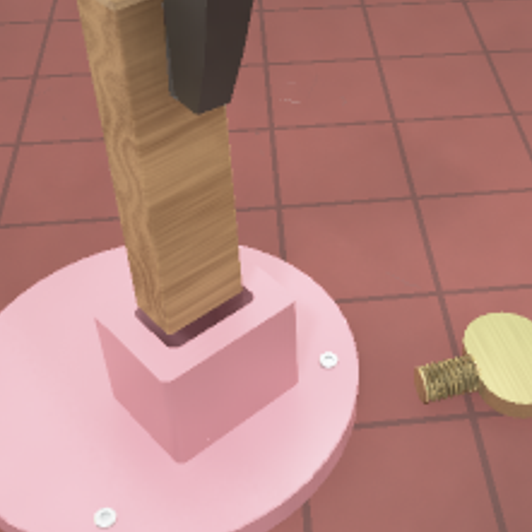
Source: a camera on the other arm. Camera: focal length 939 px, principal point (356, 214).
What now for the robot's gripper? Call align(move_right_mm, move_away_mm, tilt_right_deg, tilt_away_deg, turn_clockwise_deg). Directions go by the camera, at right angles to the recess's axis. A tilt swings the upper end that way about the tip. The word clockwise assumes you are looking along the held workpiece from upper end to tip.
align(0.8, 0.5, 0, 0, 0)
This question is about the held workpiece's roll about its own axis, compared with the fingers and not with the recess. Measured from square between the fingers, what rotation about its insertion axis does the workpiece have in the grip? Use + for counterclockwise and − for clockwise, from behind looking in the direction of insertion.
4°
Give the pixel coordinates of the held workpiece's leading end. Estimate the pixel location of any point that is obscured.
(190, 299)
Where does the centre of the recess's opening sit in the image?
(194, 304)
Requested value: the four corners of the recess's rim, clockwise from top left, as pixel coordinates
(130, 311), (215, 262), (258, 298), (172, 351)
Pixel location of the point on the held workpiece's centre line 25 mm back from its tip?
(178, 216)
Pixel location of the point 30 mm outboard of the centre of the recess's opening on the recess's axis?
(180, 204)
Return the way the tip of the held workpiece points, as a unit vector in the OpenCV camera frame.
[-0.01, 0.76, 0.65]
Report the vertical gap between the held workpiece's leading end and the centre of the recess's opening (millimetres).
2.4
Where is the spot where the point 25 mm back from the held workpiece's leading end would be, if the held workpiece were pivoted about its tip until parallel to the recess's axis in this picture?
(178, 215)
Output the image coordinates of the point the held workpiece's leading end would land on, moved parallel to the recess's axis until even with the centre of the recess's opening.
(191, 306)
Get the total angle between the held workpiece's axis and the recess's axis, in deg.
0
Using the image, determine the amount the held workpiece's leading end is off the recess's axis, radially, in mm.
0.9
